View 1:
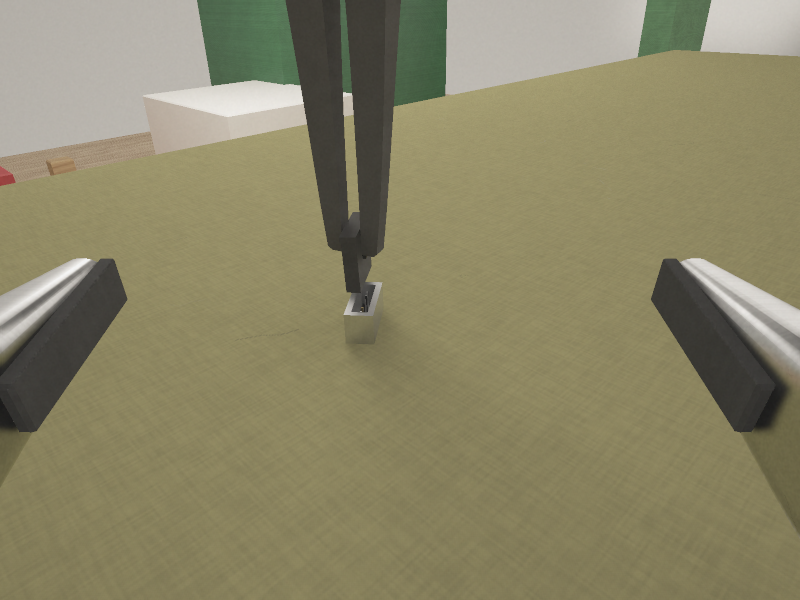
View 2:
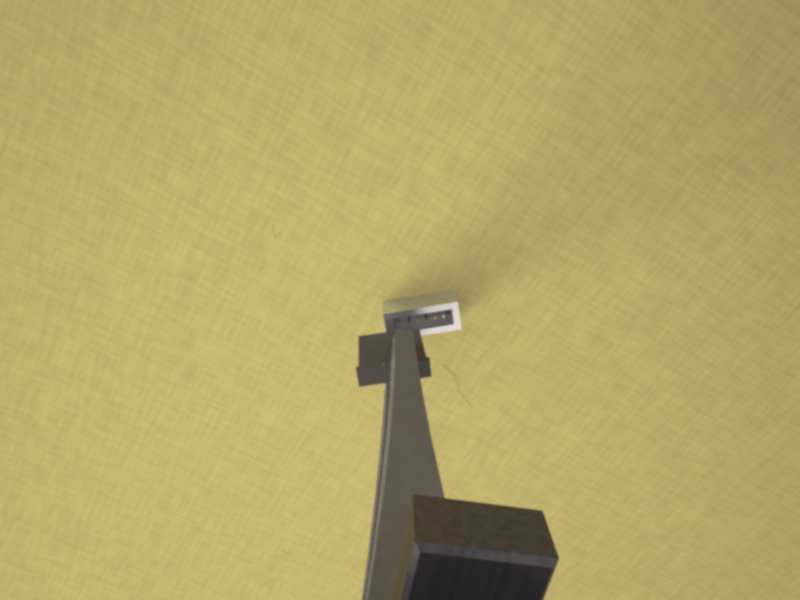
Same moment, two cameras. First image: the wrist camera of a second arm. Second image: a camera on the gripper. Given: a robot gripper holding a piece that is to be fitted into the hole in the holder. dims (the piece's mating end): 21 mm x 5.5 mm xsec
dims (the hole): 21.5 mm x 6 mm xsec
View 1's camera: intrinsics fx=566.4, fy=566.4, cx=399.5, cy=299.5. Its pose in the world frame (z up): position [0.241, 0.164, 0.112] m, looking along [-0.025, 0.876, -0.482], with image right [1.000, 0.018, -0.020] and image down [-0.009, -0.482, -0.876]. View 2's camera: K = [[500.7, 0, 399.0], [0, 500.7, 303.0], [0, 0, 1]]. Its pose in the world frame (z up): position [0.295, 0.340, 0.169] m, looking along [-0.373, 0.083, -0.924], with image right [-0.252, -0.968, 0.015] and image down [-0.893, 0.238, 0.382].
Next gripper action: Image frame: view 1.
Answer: Swing the piece's tail end 2 degrees right and 3 degrees to the far side, pivoting on its leading end. Twist it 3 degrees counterclockwise, as seen from its tail end. Shift the piece 1.2 mm right and 12.5 mm to the near side. Then slide it straight in.

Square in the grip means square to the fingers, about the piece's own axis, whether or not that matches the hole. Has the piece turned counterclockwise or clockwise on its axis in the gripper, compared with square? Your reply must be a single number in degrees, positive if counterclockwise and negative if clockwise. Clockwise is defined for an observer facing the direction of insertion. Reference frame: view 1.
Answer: 16
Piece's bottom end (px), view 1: (359, 279)
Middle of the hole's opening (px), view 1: (364, 297)
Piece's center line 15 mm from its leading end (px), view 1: (356, 244)
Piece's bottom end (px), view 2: (389, 338)
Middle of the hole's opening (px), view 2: (422, 321)
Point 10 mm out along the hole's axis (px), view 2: (424, 334)
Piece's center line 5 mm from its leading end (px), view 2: (390, 345)
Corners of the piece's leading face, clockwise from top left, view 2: (358, 335), (419, 327), (420, 341), (361, 349)
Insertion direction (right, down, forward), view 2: [-0.01, -0.38, 0.92]
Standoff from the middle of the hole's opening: 1.5 mm
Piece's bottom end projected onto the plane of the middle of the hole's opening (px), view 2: (389, 336)
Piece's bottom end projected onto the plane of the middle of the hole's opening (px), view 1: (359, 282)

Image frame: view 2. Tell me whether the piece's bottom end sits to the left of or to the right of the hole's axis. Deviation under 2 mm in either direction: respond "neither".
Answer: Left

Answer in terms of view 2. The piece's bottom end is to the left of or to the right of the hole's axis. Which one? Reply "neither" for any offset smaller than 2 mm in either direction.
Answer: Left
